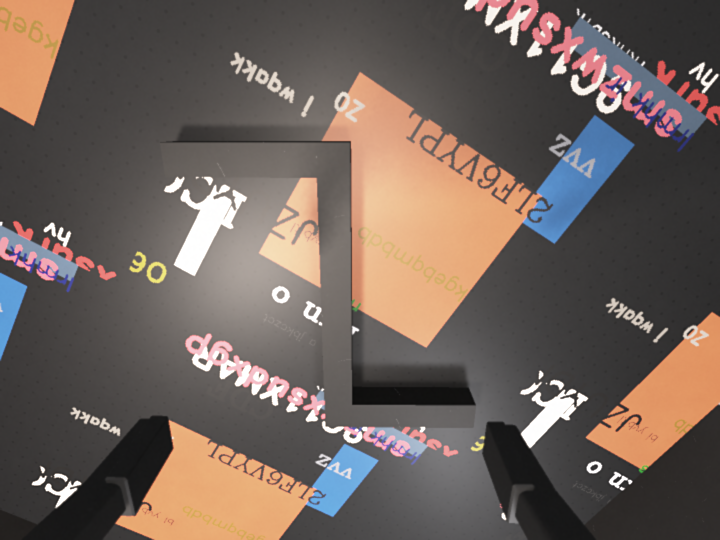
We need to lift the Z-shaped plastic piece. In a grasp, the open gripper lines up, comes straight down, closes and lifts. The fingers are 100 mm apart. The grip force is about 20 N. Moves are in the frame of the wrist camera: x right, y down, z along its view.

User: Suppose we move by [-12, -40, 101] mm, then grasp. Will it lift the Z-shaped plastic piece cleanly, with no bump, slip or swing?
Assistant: Yes
